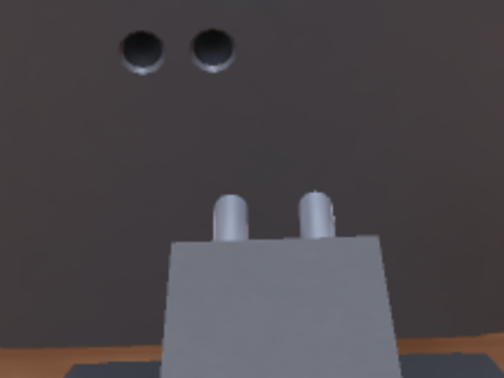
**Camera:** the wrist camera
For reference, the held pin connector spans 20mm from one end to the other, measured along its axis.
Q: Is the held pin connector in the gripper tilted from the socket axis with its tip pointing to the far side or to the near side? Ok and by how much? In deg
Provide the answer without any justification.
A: 0°
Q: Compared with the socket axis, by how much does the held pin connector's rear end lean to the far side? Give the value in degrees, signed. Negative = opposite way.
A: 0
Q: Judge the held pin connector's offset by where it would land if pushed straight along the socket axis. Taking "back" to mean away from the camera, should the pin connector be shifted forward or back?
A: forward
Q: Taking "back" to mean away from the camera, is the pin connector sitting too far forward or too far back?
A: too far back
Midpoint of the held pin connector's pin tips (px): (273, 207)
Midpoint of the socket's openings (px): (177, 51)
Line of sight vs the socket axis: 27°
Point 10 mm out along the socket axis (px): (169, 122)
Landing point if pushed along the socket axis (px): (269, 73)
